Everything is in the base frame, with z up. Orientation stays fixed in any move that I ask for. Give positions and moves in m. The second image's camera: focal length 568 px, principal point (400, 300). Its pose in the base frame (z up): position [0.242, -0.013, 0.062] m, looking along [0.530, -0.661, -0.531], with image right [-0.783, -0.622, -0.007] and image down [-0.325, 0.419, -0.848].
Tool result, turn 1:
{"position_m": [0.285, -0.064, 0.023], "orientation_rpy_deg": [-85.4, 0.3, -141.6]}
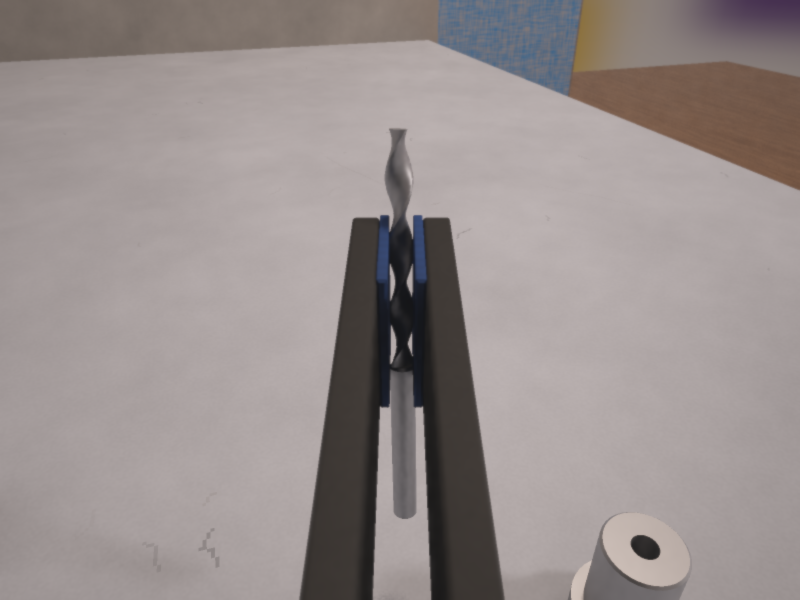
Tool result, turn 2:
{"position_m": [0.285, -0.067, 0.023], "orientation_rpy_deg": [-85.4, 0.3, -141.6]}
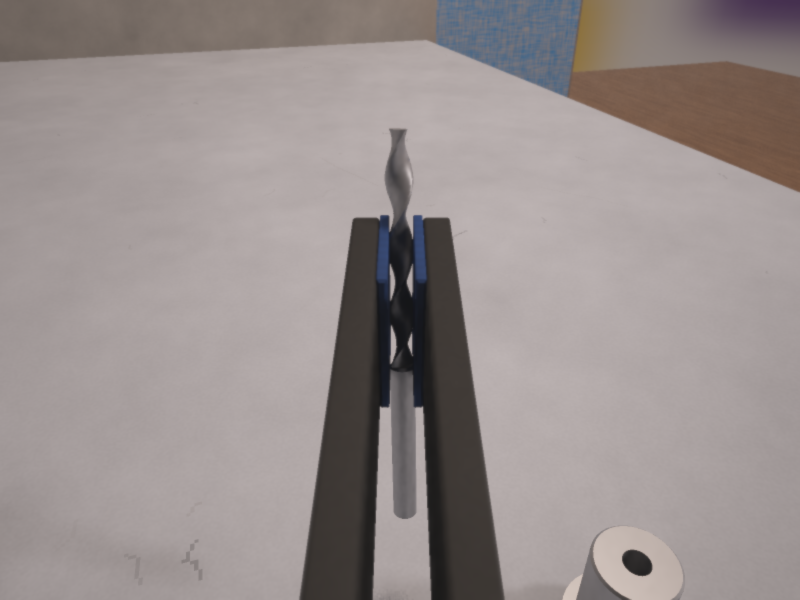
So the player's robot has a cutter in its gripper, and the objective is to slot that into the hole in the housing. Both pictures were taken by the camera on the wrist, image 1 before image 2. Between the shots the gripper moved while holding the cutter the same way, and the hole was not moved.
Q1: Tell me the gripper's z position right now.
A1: 0.023 m
